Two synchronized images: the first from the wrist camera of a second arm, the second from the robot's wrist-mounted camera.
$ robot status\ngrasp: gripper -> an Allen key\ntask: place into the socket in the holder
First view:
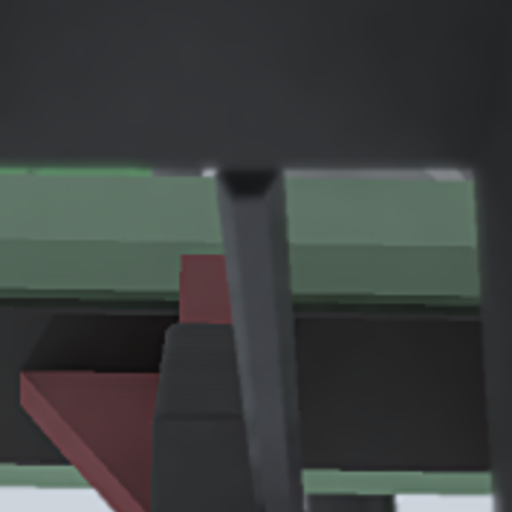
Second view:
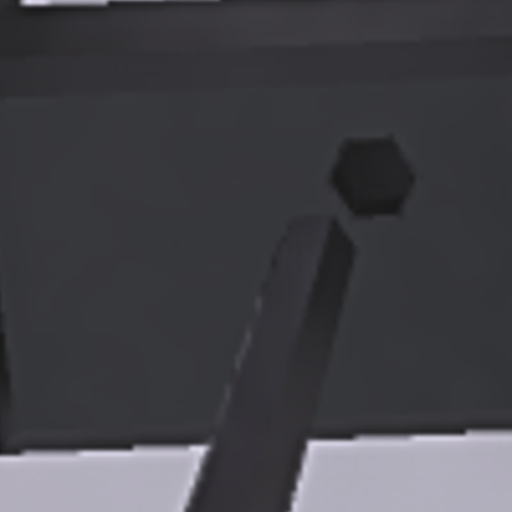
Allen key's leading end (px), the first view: [249, 172]
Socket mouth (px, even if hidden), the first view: [278, 62]
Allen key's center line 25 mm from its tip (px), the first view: [266, 358]
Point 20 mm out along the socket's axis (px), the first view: [278, 248]
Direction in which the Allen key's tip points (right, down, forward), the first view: [-0.06, -0.57, -0.82]
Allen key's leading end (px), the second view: [316, 250]
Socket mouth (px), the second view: [372, 180]
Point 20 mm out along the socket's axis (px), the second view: [331, 281]
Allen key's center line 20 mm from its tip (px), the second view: [280, 369]
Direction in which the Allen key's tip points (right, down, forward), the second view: [-0.05, -0.38, 0.92]
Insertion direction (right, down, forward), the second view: [-0.02, -0.38, 0.92]
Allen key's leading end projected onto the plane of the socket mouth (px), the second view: [341, 192]
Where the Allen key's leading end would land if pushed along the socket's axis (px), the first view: [246, 52]

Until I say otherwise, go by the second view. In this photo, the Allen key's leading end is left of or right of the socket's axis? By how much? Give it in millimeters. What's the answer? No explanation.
1 mm left

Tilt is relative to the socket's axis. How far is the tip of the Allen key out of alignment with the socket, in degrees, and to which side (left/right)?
1.7 degrees, left

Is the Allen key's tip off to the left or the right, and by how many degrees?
The left, 1.7°

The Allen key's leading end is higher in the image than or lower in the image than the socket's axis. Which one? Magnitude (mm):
1 mm lower

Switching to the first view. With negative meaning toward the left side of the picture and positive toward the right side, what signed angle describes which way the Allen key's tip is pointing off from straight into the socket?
-1.7°

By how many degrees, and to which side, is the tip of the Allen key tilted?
1.7° to the left
